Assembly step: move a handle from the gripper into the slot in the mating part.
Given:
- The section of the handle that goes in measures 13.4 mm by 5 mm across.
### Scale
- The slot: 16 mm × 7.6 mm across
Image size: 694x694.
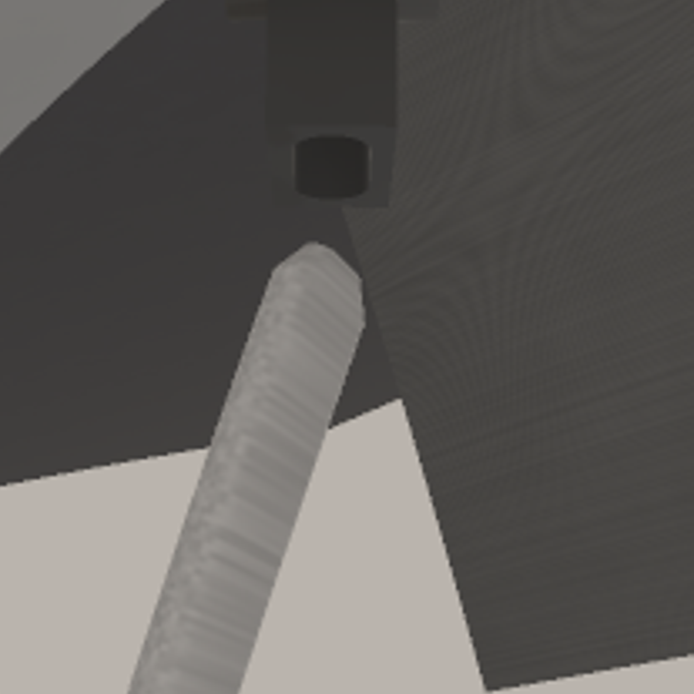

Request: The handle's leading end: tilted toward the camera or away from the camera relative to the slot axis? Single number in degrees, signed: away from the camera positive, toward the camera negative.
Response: +1.7
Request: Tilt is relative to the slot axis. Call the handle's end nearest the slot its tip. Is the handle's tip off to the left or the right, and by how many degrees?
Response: The right, 17.8°
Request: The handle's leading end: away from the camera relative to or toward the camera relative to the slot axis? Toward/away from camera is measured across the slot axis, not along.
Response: Away
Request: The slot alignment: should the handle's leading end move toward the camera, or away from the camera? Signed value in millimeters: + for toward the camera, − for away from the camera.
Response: +4.4
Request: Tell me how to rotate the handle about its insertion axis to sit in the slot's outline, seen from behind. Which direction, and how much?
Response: Clockwise, 30.7 degrees
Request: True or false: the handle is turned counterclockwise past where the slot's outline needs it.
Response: True
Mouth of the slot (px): [331, 169]
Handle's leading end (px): [333, 261]
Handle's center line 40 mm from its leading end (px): [202, 639]
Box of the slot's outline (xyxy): [290, 135, 371, 198]
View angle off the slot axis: 66.3°
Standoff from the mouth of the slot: 8.3 mm
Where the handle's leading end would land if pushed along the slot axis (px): [333, 186]
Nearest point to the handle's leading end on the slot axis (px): [330, 246]
